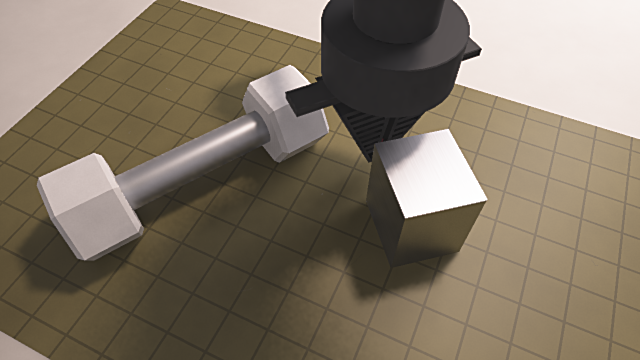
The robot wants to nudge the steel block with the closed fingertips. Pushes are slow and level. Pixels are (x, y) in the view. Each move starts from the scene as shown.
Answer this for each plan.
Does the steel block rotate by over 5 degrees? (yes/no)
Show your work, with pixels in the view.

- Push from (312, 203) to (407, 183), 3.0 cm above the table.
Center of mass: (418, 200)
Looking along the push, its line passes 1.4 cm left of the center of mass.
Pushing on the left turns it clockwise.
Answer: yes

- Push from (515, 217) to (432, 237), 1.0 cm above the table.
Center of mass: (418, 200)
Looking along the push, its line passes 1.6 cm left of the center of mass.
Pushing on the left turns it clockwise.
Answer: yes
